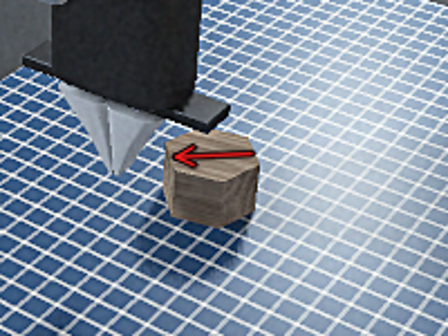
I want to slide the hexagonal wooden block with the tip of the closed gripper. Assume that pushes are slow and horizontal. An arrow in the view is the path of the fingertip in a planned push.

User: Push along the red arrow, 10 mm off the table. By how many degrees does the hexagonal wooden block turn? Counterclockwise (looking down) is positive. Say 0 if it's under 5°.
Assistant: 52

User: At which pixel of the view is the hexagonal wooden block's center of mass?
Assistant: (210, 176)

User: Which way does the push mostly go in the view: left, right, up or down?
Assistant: left

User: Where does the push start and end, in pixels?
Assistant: From (252, 153) to (176, 157)
